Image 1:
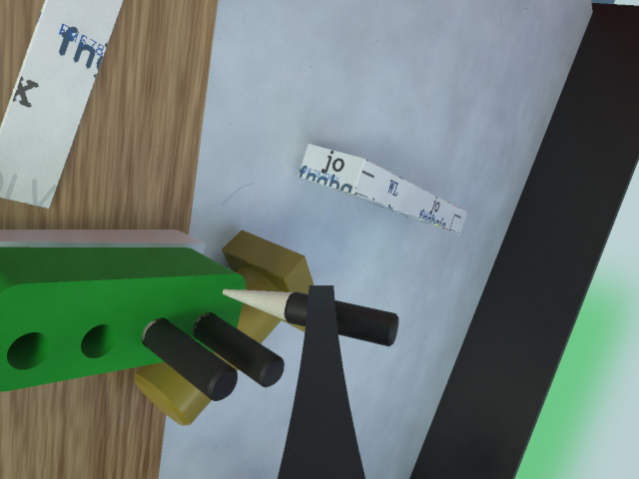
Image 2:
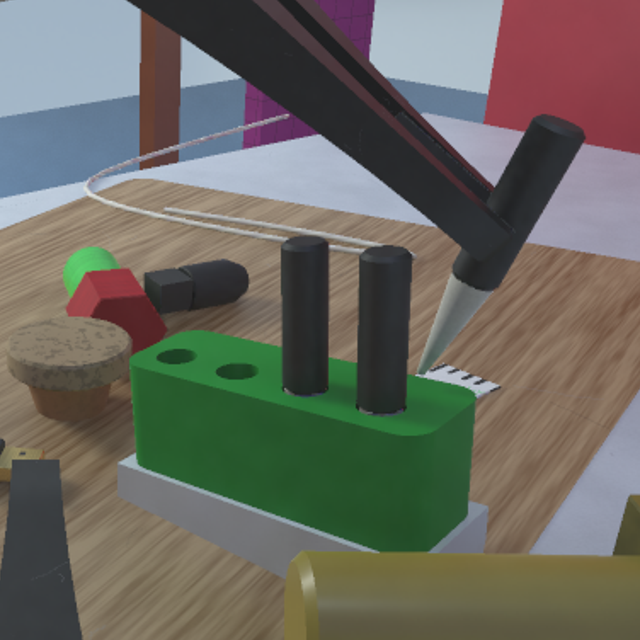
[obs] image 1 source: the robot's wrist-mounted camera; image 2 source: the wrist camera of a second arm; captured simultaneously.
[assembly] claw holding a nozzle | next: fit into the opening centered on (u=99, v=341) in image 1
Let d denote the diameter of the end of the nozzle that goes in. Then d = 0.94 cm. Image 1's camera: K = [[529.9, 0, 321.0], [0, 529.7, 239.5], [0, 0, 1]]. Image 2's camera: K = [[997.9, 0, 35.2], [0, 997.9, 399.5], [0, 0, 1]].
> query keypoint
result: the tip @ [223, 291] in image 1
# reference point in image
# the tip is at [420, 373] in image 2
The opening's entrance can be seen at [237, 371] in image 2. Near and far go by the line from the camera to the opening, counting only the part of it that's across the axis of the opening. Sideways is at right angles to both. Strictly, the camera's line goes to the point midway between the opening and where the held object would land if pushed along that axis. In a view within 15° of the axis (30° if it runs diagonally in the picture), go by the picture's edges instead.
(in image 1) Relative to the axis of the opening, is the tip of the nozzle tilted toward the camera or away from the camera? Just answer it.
Toward
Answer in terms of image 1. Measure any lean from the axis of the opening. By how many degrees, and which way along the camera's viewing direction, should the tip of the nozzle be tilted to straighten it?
15° away from the camera
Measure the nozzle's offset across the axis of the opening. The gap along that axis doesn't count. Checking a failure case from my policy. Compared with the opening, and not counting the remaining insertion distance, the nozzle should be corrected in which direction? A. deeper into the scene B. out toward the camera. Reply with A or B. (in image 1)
B
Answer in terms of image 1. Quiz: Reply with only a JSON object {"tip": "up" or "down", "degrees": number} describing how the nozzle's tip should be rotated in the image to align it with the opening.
{"tip": "up", "degrees": 18}
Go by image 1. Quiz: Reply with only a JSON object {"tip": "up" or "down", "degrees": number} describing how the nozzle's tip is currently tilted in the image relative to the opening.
{"tip": "down", "degrees": 18}
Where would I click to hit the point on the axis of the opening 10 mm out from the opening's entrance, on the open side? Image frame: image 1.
[115, 356]
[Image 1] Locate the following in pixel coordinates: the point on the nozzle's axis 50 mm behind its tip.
[364, 323]
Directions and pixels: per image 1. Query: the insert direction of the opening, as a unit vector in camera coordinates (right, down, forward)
[-0.73, -0.30, 0.61]
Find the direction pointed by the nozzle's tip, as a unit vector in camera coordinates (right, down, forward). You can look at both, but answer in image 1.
[-0.94, -0.17, 0.30]
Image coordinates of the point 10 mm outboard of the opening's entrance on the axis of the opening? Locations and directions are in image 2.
[236, 333]
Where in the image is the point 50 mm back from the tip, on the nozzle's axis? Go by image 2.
[535, 170]
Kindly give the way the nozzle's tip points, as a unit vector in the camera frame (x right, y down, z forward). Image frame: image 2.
[-0.24, 0.79, 0.56]
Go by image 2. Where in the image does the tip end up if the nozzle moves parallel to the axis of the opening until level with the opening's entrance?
[419, 386]
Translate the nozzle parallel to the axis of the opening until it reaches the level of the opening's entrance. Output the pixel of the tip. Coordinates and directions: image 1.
[218, 288]
